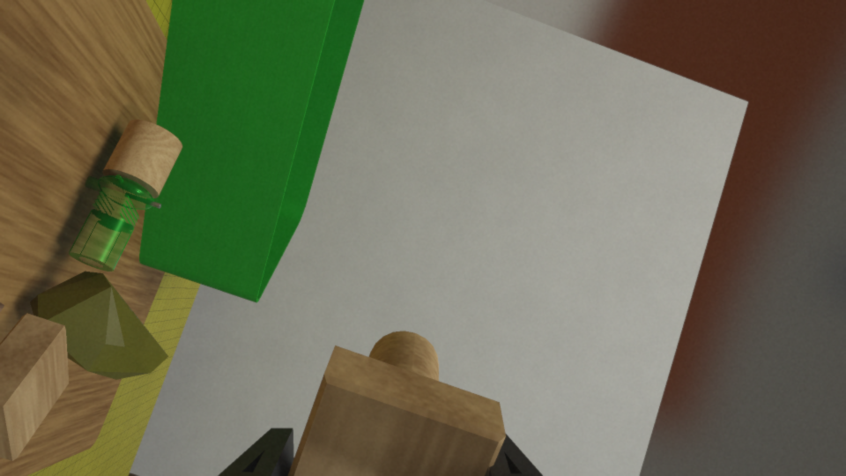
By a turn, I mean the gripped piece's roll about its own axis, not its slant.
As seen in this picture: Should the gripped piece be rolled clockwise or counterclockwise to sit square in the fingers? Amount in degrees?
19° counterclockwise

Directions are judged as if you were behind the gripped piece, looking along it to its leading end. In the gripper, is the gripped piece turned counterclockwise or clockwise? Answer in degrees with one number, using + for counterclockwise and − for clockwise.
-19

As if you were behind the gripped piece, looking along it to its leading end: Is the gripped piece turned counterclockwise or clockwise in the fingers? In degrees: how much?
19° clockwise

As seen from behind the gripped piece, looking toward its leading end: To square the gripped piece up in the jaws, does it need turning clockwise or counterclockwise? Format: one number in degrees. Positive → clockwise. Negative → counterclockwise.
-19
